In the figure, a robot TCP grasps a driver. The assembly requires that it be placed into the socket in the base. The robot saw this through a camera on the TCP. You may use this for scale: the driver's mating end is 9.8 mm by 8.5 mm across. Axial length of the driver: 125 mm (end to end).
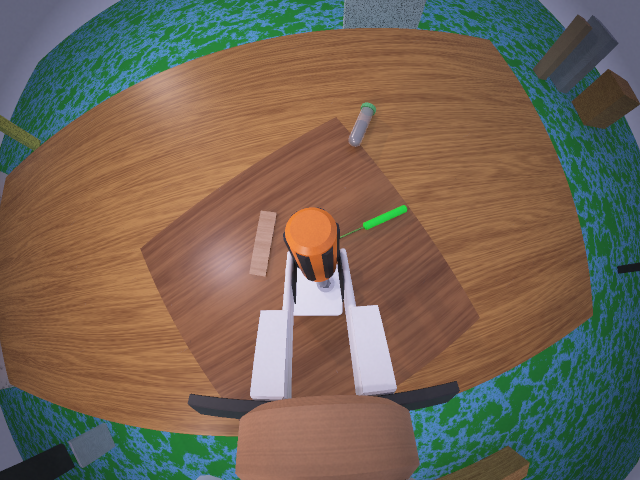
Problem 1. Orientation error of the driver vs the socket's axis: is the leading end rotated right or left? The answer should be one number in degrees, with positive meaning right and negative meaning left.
3
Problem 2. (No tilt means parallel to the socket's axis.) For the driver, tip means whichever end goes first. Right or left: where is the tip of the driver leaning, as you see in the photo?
right
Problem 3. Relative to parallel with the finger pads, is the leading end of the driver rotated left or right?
right
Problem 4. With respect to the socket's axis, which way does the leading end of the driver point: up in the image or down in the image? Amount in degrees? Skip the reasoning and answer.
down, 12°
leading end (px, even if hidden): (322, 282)
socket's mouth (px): (325, 283)
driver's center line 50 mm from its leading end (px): (319, 269)
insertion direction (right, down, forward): [0.01, 0.17, 0.99]
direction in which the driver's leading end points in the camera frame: [0.06, 0.37, 0.93]
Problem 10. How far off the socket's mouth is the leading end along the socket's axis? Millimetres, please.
Can't tell exactly from nearly end-on: about 0 to 16 mm. A side view would help.
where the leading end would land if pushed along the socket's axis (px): (322, 283)
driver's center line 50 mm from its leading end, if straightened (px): (322, 282)
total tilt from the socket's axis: 12°
